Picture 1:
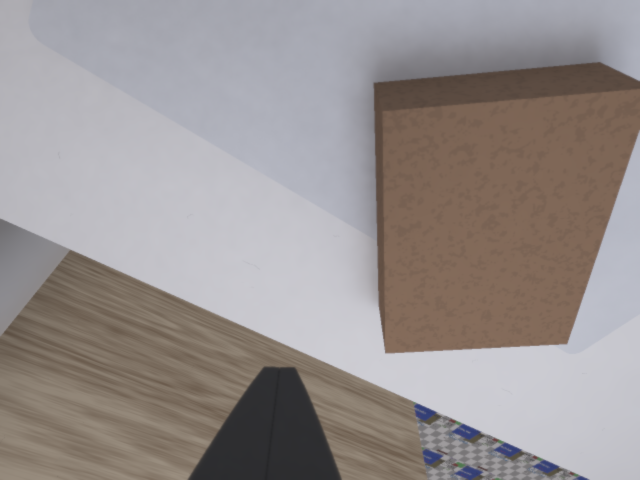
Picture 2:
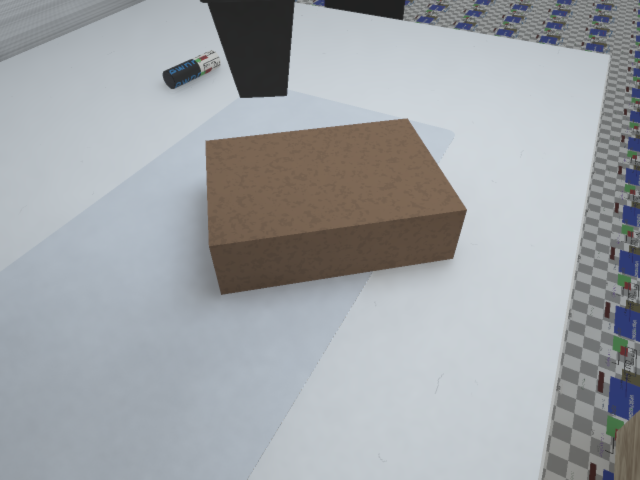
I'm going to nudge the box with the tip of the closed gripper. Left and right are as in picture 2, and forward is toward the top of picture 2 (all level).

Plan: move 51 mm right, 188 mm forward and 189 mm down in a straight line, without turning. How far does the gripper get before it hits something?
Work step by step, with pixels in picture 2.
Path of the gripper's tip: [264, 93] to [353, 185]
Height above the table: 162 mm to -27 mm
After 166 mm, a finger hits the box at [326, 167].
Answer: About 166 mm
